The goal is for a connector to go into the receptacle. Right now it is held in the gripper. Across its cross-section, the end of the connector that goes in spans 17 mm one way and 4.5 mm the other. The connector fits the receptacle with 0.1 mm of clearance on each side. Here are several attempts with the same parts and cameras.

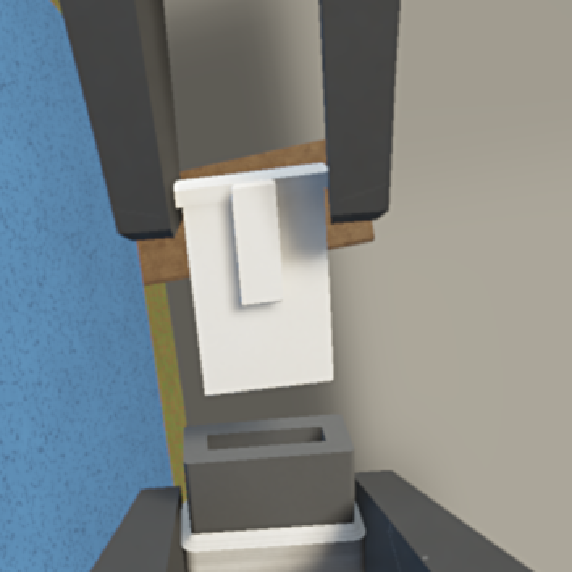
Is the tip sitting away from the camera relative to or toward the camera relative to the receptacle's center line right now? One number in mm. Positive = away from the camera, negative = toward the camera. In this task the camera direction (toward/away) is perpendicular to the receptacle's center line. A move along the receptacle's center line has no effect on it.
-5.9

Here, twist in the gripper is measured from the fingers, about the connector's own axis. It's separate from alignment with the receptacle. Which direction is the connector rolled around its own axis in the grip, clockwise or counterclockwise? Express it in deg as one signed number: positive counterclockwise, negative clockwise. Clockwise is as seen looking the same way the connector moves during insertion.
9

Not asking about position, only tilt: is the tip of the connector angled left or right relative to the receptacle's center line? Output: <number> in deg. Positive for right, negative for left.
2

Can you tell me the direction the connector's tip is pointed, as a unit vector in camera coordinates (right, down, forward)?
[0.12, 0.90, 0.43]

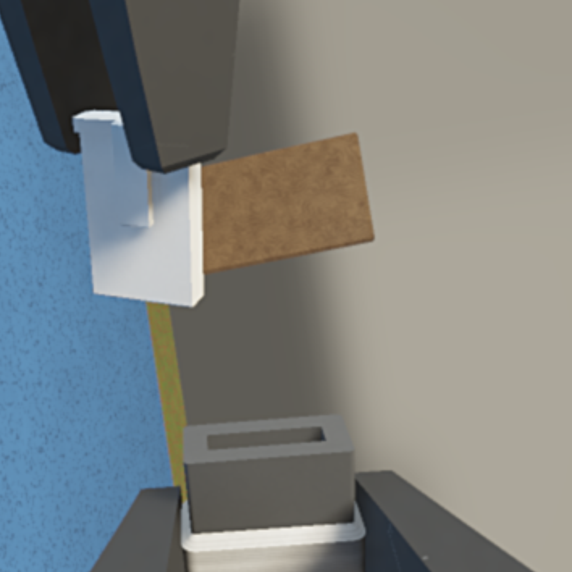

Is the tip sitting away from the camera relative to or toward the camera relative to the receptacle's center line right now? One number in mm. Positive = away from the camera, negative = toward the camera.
18.2

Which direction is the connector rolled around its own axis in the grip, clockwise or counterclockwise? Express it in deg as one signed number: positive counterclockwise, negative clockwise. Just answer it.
28

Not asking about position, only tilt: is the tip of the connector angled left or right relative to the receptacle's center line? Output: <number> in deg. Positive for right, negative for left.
-4

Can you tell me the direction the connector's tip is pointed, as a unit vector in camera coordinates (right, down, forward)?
[0.04, 0.87, 0.49]

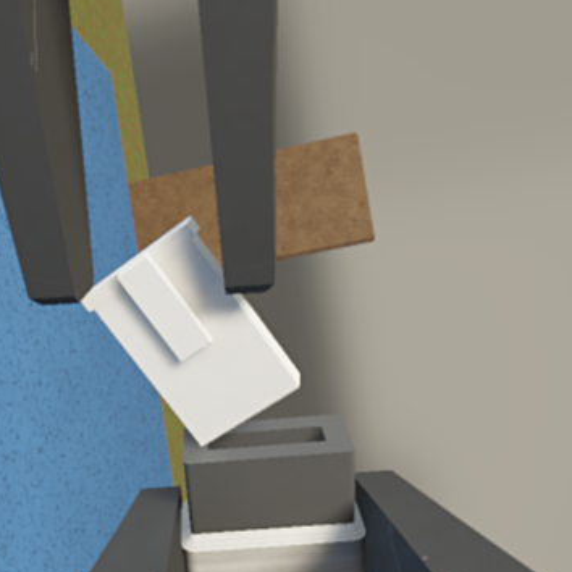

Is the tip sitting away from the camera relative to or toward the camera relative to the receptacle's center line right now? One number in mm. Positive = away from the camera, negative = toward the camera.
-0.2

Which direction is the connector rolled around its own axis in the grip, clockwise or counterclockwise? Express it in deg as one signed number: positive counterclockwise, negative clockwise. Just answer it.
-1

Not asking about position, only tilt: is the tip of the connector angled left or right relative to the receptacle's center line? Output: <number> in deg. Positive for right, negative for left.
32

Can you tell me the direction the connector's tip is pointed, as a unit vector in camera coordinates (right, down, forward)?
[0.60, 0.77, 0.23]

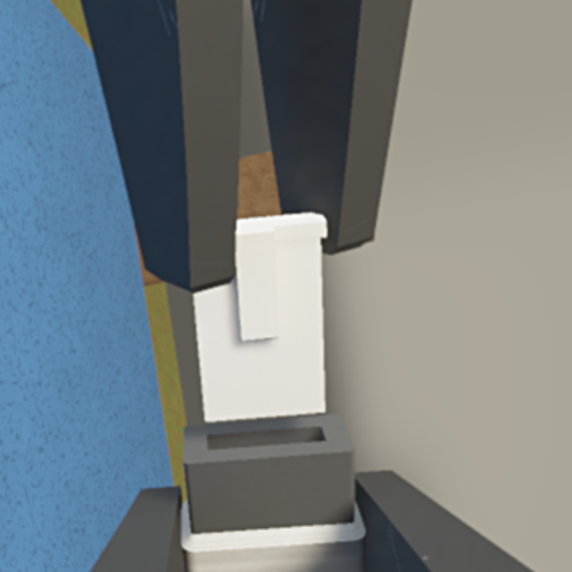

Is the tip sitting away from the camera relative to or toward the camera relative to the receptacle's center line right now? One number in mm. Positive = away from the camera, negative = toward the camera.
0.0

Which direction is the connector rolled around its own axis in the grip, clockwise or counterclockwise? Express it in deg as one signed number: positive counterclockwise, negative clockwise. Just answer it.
-32

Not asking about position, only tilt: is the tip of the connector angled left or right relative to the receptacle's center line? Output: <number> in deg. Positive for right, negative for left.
0

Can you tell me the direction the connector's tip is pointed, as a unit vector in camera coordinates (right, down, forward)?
[0.10, 0.91, 0.41]

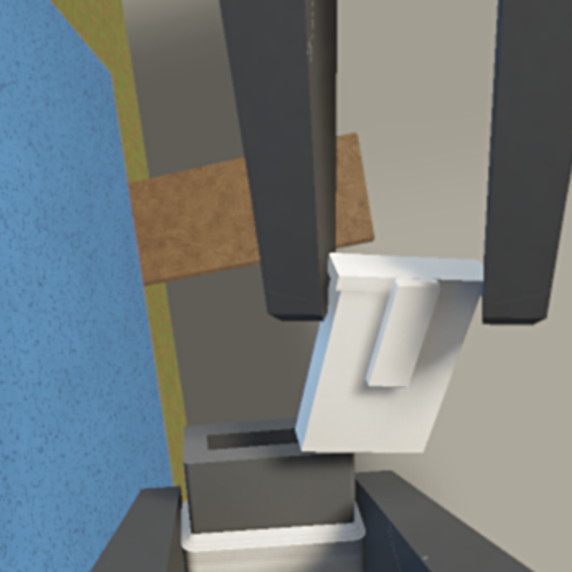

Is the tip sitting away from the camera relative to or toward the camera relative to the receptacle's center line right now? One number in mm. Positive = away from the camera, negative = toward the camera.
-5.6

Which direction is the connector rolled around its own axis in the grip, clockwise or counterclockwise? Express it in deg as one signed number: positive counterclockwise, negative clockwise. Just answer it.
21

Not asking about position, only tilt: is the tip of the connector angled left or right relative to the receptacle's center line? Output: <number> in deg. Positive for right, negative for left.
-12

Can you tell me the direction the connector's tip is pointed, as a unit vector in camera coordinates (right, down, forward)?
[-0.09, 0.78, 0.61]

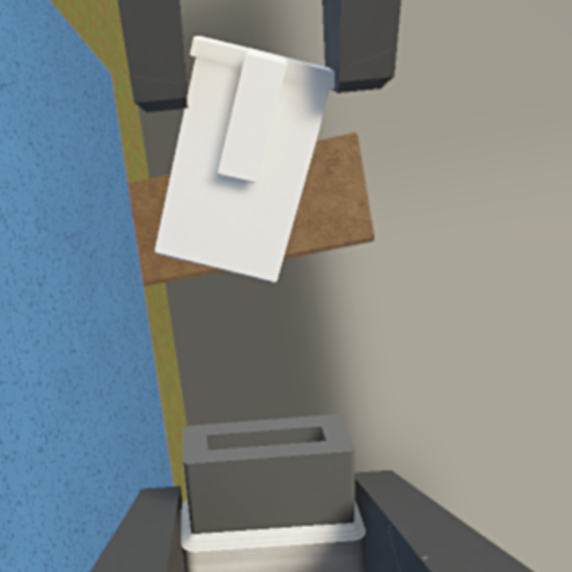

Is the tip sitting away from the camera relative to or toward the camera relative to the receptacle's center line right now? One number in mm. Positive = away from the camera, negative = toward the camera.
3.3

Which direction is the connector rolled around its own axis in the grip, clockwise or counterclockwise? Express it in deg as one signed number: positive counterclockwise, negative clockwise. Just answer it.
-6

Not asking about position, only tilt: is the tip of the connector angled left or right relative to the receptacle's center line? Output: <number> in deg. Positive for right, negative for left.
-18

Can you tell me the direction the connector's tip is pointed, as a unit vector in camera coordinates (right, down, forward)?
[-0.21, 0.88, 0.42]

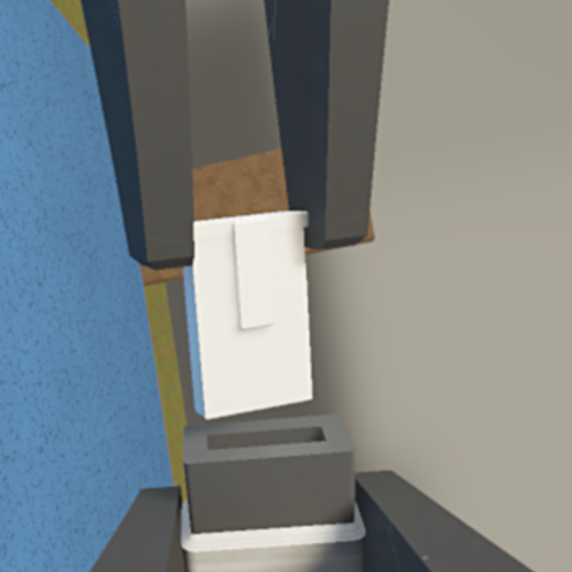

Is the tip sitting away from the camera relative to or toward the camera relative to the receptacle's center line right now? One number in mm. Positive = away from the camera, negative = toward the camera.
3.2

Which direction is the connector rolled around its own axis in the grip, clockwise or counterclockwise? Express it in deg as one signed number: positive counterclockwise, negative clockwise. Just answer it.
4

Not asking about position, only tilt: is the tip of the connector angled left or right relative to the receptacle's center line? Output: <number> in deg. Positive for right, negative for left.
0

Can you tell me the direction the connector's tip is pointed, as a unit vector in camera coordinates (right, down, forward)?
[0.09, 0.96, 0.26]

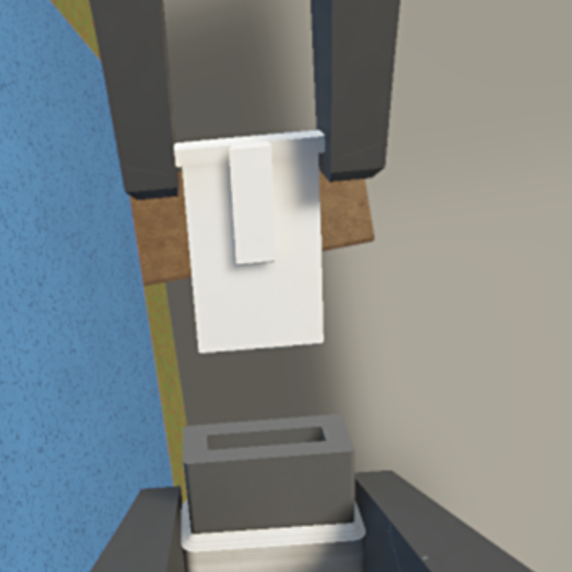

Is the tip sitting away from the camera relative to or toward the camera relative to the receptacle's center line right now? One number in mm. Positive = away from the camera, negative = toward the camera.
0.0

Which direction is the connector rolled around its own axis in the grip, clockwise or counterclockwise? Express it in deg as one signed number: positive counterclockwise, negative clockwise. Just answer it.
0

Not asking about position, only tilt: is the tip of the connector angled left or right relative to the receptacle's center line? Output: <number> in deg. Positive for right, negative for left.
0

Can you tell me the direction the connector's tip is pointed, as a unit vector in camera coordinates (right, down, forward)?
[0.10, 0.91, 0.41]
